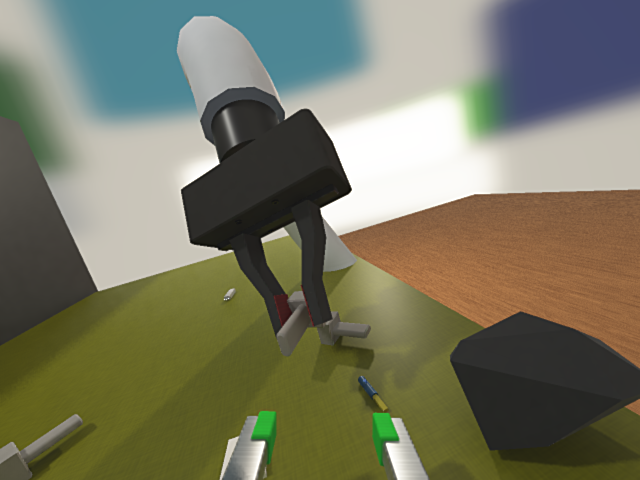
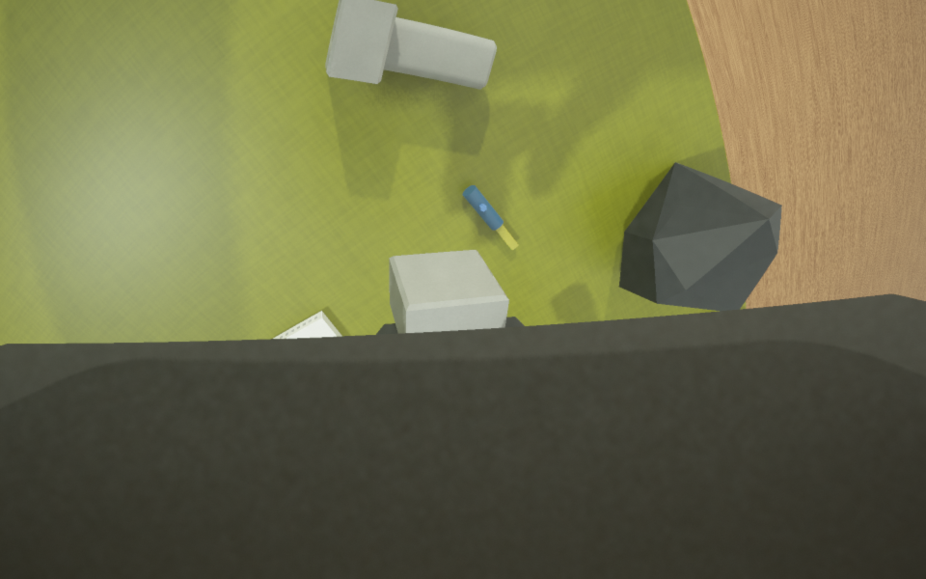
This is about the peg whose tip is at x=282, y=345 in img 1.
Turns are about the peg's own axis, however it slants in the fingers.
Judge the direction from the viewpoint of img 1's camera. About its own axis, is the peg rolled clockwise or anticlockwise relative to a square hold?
Clockwise
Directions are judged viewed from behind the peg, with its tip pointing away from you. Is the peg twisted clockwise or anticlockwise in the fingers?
Anticlockwise
